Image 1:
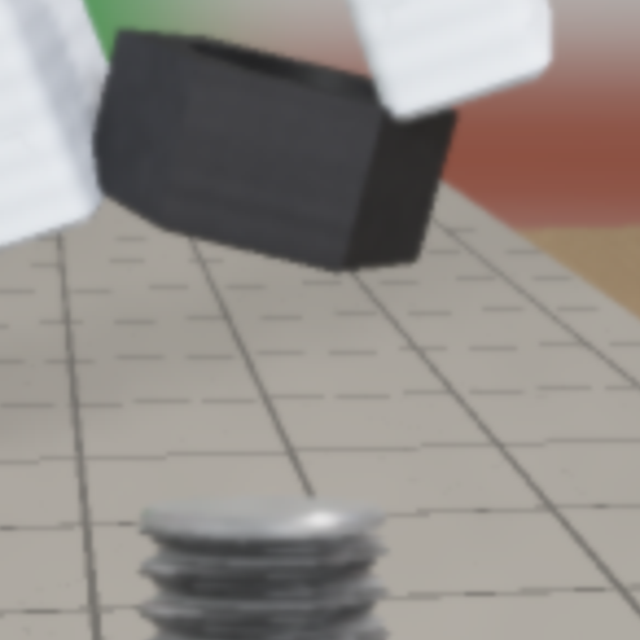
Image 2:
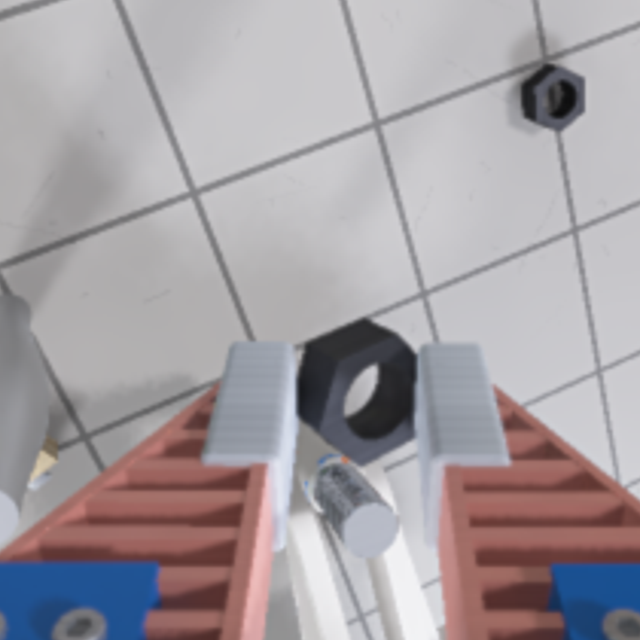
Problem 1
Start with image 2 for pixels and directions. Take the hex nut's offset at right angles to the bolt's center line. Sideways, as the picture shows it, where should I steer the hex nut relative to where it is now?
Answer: Further right
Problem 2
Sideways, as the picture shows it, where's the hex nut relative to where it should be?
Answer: Too far left
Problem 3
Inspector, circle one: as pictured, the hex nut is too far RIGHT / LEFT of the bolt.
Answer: Left
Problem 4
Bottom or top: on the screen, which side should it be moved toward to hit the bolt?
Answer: bottom
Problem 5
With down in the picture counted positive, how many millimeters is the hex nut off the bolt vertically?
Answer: -27.5 mm
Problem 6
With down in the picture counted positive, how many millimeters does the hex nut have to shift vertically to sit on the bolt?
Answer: 27.5 mm
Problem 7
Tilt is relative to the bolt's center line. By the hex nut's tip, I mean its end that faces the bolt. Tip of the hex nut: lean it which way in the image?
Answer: Right
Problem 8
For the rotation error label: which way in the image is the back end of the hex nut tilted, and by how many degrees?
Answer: Right, 17°
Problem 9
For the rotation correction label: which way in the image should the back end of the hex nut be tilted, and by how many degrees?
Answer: Left, 17°
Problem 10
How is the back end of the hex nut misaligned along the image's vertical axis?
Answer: Tilted down
